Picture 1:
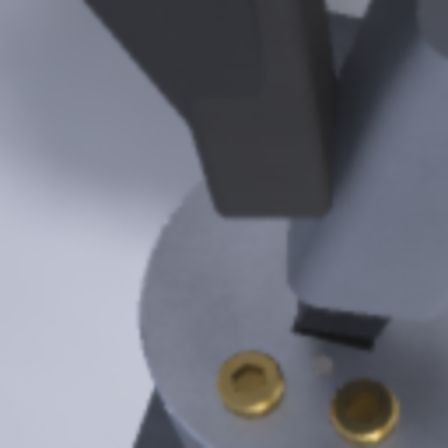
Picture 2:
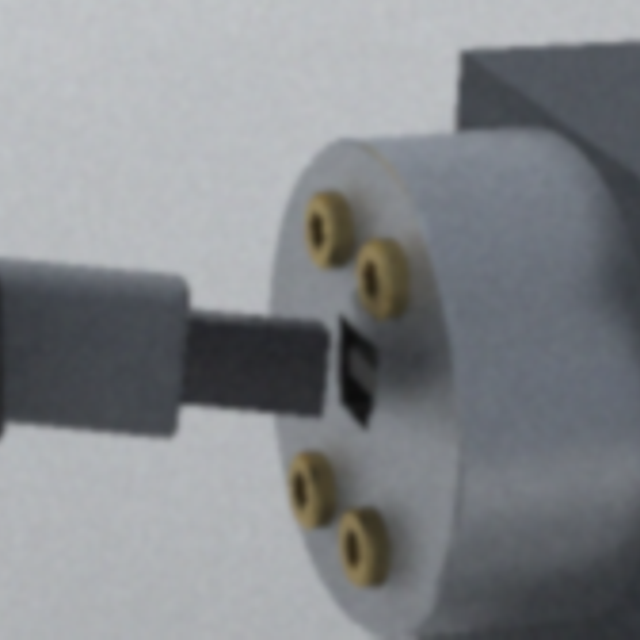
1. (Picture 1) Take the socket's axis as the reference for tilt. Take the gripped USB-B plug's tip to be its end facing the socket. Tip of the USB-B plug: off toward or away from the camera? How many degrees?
Away, 10.9°
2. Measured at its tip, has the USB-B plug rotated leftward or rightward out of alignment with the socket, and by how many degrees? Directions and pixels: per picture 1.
Leftward, 16.3°
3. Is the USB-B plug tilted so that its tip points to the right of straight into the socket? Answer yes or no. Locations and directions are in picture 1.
no
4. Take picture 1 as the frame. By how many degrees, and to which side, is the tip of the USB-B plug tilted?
16.3° to the left
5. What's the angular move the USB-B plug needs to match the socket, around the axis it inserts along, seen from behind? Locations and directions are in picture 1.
14.9 degrees clockwise
